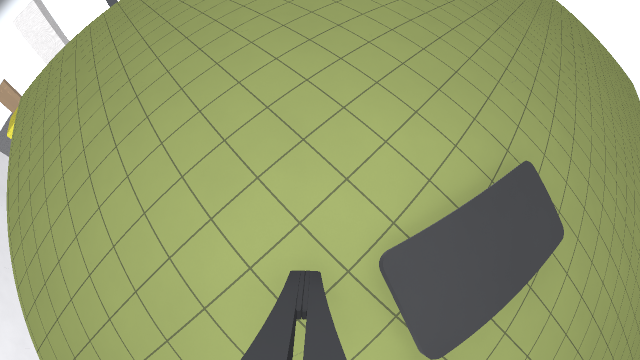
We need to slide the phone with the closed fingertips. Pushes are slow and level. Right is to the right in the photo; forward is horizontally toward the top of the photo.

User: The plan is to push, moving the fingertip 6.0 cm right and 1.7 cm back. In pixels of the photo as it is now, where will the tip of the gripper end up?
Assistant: (425, 301)

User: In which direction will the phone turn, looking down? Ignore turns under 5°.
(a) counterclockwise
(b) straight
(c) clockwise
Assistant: a

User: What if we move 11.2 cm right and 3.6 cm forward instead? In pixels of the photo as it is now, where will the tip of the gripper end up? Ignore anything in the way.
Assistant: (490, 199)

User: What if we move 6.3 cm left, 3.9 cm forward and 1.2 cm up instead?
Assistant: (185, 188)
